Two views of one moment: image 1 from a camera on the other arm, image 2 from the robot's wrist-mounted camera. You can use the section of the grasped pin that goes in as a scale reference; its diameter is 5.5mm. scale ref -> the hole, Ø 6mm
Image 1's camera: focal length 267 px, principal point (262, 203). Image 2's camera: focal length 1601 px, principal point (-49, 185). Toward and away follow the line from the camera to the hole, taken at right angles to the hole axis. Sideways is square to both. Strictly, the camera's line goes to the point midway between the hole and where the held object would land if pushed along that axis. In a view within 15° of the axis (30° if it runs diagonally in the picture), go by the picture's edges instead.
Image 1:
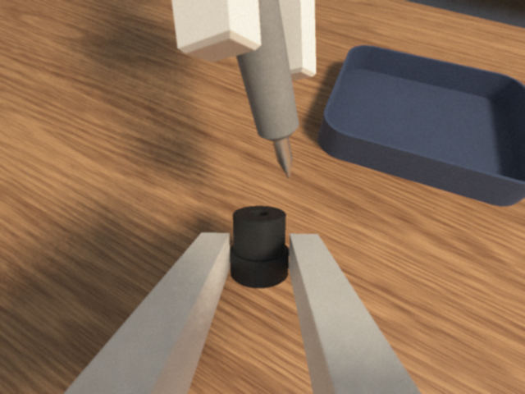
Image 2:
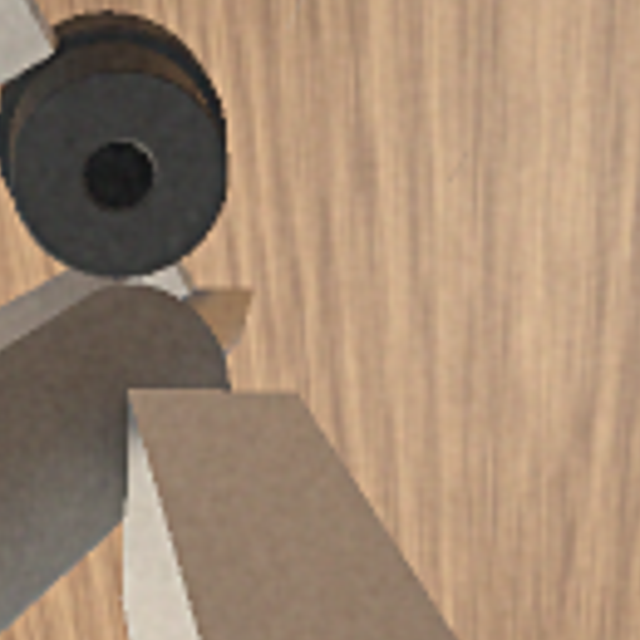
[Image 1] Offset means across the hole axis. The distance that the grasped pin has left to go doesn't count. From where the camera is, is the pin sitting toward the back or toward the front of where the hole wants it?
back
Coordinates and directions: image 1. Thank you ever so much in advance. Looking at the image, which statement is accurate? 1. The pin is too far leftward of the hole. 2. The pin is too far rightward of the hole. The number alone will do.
2
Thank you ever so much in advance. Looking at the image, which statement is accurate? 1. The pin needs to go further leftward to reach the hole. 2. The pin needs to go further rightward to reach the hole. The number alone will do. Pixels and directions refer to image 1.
1
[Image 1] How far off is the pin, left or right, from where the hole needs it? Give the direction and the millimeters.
10 mm right
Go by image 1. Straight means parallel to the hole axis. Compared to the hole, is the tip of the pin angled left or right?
Right.
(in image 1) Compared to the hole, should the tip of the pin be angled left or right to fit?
Left.
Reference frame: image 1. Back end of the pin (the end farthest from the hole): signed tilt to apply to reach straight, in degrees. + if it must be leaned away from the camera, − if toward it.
27°
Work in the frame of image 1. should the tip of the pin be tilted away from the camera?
no
